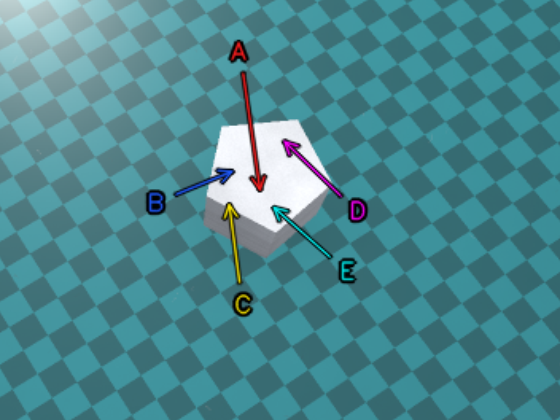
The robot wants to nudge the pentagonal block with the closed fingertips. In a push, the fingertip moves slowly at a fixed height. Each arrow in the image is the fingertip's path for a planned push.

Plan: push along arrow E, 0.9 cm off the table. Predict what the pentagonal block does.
It slides along with almost no turn.
